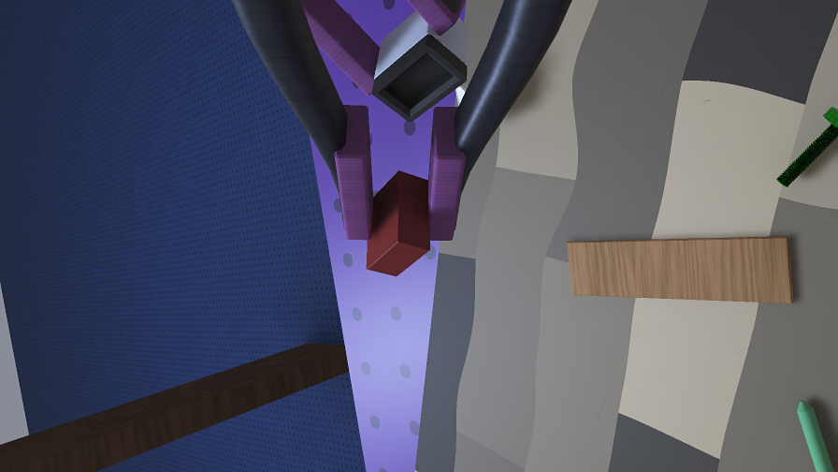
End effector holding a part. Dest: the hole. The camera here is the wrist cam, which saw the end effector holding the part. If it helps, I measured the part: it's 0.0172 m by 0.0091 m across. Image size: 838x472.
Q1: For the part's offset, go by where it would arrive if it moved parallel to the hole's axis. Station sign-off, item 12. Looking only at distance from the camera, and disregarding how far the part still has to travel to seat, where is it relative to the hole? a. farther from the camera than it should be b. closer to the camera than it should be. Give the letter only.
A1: a
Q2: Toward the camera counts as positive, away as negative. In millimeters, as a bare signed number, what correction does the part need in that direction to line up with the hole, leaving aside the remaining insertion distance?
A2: 12.1
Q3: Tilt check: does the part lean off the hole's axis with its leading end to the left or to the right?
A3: left
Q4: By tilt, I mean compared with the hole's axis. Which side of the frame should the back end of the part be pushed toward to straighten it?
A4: Left
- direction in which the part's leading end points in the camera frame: [-0.01, -0.87, 0.49]
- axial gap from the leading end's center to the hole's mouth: 29.1 mm
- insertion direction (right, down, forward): [0.07, -0.79, 0.61]
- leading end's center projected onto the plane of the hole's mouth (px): (407, 117)
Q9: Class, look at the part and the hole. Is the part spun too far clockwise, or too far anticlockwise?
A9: anticlockwise
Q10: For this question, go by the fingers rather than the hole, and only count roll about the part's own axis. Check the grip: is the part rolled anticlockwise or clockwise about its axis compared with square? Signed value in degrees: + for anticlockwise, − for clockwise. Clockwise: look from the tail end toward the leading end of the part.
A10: -29
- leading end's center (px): (398, 190)
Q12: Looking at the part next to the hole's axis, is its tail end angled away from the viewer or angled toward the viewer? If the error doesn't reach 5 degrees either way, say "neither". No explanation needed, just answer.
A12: away
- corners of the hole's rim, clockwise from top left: (384, 93), (427, 57), (453, 79), (409, 112)
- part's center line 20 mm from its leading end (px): (397, 256)
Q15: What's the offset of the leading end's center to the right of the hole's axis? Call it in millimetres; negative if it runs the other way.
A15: -1.9
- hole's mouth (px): (418, 86)
